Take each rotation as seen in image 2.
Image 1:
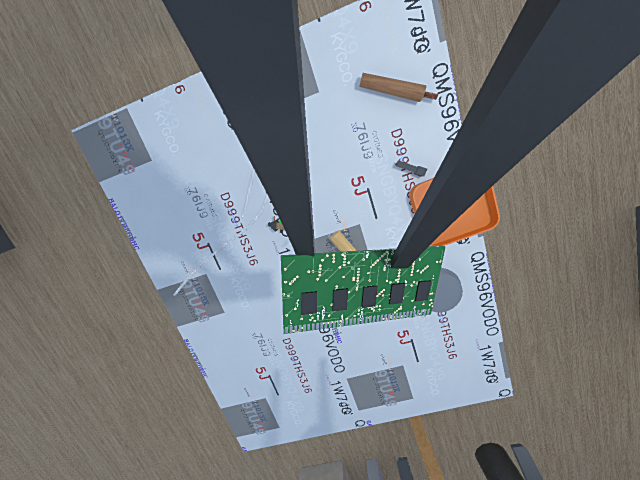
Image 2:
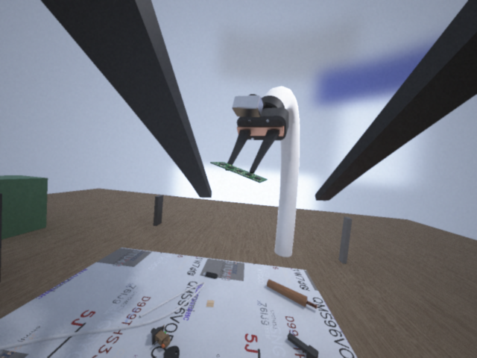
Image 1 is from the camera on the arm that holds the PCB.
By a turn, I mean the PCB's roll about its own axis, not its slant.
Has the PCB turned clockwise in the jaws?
yes
